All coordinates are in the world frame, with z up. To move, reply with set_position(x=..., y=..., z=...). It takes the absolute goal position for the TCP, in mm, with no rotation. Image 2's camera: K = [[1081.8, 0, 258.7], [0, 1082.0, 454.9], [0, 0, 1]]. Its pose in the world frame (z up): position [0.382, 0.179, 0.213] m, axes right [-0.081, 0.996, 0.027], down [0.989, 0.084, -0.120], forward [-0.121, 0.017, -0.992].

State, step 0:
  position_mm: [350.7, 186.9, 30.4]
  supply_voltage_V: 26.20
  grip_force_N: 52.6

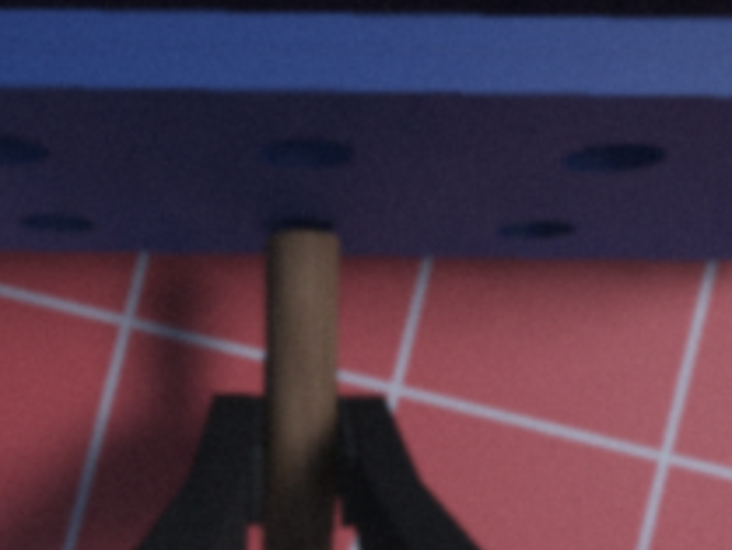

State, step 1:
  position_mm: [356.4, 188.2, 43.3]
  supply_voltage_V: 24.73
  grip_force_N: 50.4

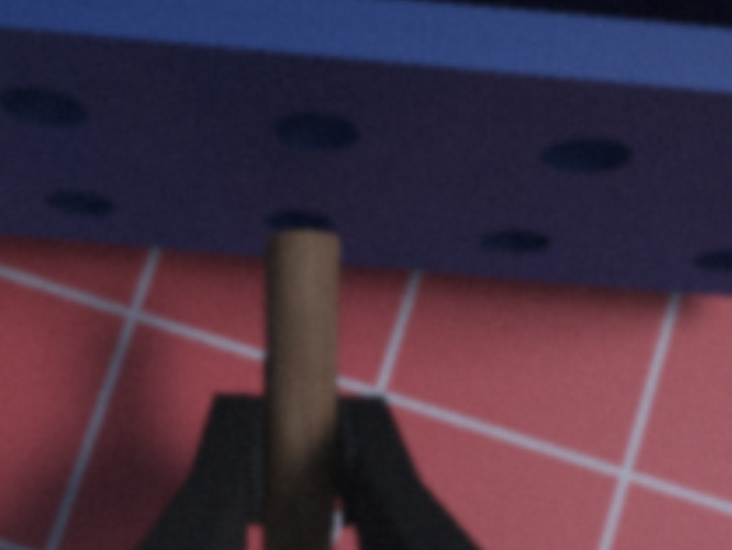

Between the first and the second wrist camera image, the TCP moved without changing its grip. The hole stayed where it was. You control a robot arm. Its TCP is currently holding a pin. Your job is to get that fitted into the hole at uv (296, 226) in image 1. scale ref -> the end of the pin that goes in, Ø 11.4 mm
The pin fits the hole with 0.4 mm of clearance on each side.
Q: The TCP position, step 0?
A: [350.7, 186.9, 30.4]
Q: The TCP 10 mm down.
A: set_position(x=356.4, y=188.2, z=33.3)
